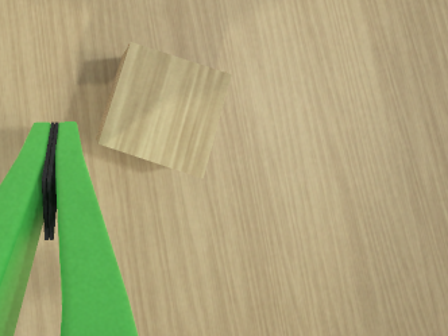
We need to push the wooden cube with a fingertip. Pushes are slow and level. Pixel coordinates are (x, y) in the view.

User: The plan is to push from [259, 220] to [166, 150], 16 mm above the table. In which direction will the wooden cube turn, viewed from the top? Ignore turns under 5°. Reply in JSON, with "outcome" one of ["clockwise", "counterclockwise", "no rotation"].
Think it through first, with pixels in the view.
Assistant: In the view, it goes mostly left.
The center of mass is at [156, 109].
The push's line passes below the center of mass.
Pushing left, below the center of mass, turns it clockwise.
Answer: {"outcome": "clockwise"}
